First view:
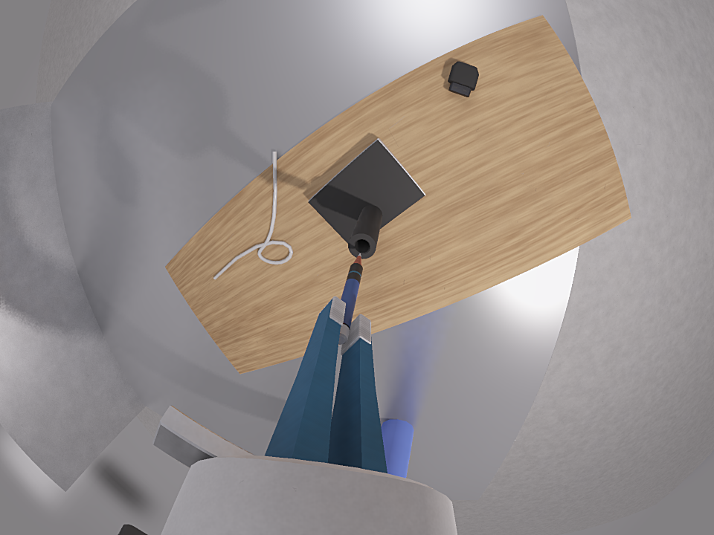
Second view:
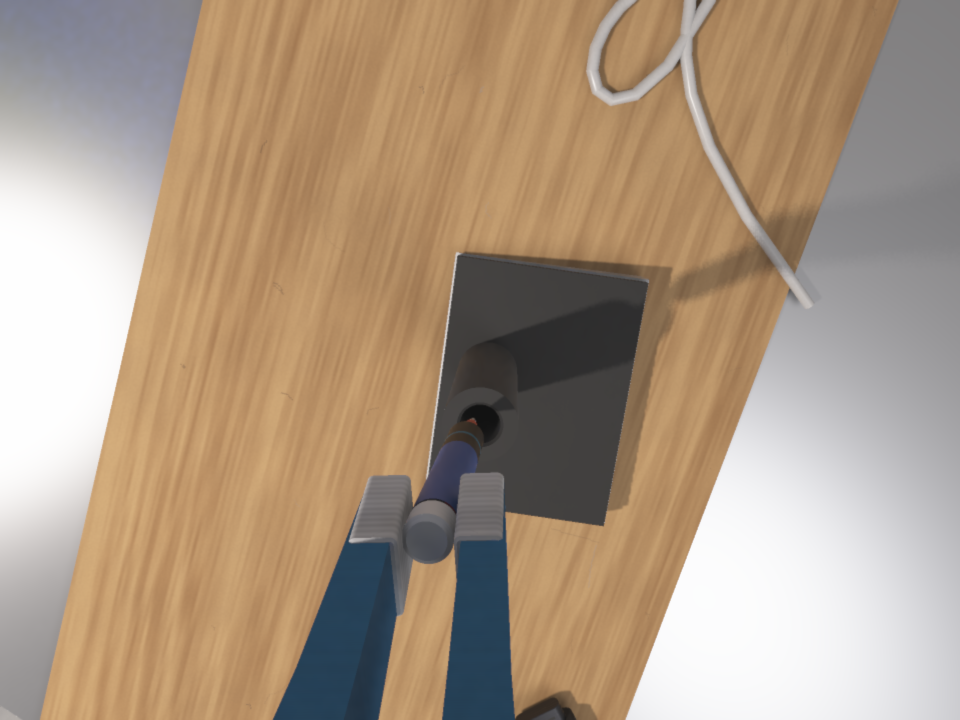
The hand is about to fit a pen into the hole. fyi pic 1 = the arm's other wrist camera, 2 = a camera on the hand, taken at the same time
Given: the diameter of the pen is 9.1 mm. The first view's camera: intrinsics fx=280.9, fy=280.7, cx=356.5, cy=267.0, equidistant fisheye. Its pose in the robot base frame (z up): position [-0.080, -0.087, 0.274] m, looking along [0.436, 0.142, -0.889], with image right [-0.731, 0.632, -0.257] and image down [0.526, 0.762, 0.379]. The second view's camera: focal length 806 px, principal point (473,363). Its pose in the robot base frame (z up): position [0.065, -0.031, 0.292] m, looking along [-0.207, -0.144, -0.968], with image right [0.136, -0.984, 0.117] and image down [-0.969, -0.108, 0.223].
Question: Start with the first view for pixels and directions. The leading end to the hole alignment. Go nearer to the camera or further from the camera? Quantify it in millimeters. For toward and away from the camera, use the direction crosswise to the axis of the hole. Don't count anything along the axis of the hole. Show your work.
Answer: The first view: leading end at (360,253), hole at (361,246)
The second view: leading end at (473,419), hole at (480,424)
Let g be the gap along the axis, d the offset away from the first view's camera, and s the offset to the right in the first view
s ≈ 0.3 mm
In the first view it looks 5.5 mm out along the axis: 0.45 g + 0.89 d = 5.5
In the second view it looks -1.1 mm out along the axis: 0.28 g - 0.81 d + 0.52 s = -1.1
Solving: g = 5.4 mm, d = 3.4 mm
Answer: Nearer, 3.4 mm
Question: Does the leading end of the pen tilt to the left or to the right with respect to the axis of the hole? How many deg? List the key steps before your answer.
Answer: Leading end at (360,253)
50 mm back along its center line: (349,295)
If it were straight, that would be at (348,292)
The difference has a component of 2.1 px to the right
At about 1.67 px/mm, that's 2.1 / 1.67 = 1.3 mm
Its rear end leans asin(1.3 / 50) = 1° that way, so its leading end points to the left
Answer: Left, 1°
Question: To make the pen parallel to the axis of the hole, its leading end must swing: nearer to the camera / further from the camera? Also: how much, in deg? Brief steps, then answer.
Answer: If it were straight, the pen would be seen about 29° from end-on
It's seen about 31° from end-on
Its rear end leans 31 - 29 = 2° further from the camera, so its leading end points nearer to the camera
Answer: Further, 2°
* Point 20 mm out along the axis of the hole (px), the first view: (358,259)
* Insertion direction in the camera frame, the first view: [0.15, -0.50, 0.85]
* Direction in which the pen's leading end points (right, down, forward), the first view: [0.14, -0.55, 0.83]
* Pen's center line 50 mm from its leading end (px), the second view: (451,475)
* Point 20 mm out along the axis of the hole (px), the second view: (477,446)
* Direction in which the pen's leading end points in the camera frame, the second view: [0.09, -0.17, 0.98]
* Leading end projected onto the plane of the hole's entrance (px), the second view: (474,414)
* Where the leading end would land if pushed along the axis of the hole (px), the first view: (361,250)
